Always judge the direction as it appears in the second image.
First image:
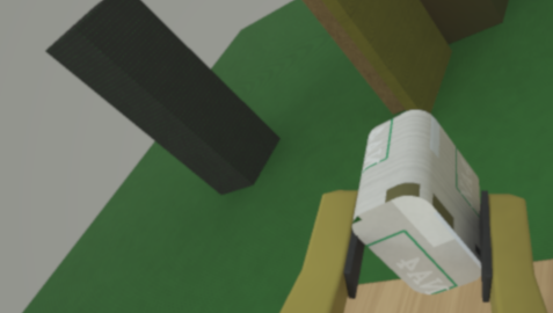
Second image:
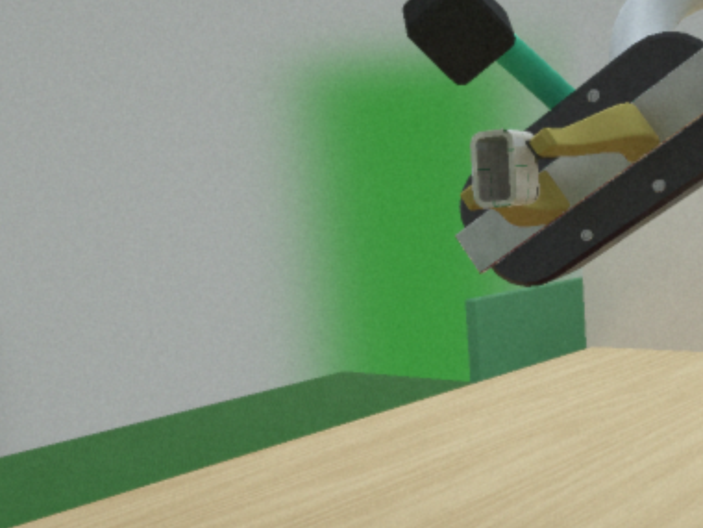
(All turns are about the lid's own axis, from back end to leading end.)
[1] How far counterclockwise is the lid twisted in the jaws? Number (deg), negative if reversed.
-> -31.5
